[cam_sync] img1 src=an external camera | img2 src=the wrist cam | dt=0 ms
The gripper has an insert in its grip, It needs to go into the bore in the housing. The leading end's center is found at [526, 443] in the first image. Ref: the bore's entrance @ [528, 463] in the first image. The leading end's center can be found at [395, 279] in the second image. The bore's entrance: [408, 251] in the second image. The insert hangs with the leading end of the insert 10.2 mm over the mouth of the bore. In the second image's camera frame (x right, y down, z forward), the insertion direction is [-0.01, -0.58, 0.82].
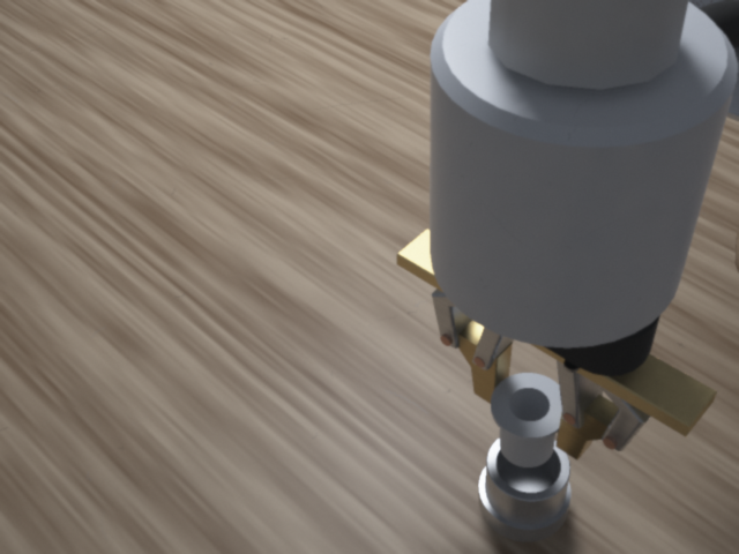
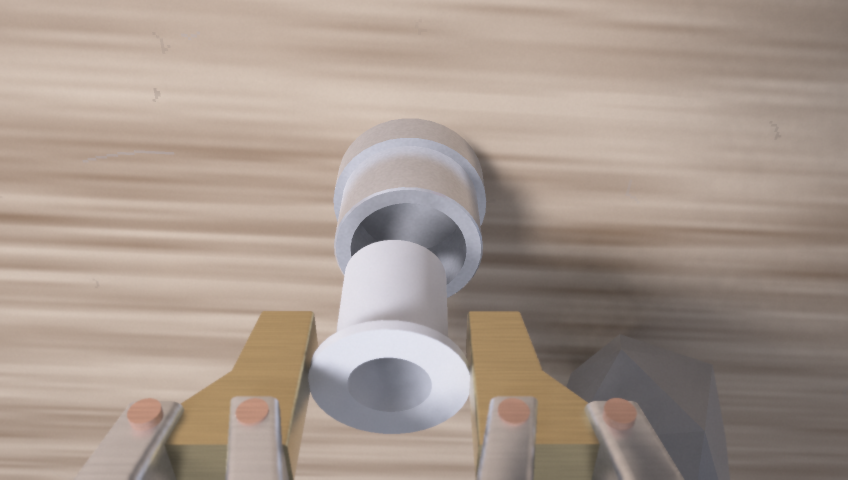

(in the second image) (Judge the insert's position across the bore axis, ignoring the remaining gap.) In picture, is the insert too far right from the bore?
No
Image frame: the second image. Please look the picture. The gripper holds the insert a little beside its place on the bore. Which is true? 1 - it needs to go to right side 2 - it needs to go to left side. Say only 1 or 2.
1
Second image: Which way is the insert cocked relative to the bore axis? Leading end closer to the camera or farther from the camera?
Closer
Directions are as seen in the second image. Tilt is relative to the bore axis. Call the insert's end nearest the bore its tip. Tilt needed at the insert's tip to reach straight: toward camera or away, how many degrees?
Away, 3°
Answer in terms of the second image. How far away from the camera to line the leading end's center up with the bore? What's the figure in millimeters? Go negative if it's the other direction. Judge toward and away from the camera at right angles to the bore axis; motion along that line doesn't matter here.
0.8
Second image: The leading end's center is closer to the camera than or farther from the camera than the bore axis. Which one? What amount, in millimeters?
Closer, 0.8 mm
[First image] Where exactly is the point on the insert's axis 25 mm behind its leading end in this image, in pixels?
[529, 406]
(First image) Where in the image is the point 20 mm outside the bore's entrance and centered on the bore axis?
[532, 433]
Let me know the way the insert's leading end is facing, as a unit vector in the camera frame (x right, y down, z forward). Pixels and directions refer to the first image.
[0.09, 0.66, 0.75]
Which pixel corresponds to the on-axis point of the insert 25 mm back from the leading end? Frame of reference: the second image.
[390, 379]
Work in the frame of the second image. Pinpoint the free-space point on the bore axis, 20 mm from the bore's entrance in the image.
[406, 316]
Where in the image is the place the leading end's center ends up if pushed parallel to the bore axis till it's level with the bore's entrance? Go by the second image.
[397, 248]
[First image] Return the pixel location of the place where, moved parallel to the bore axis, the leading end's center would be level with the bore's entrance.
[524, 458]
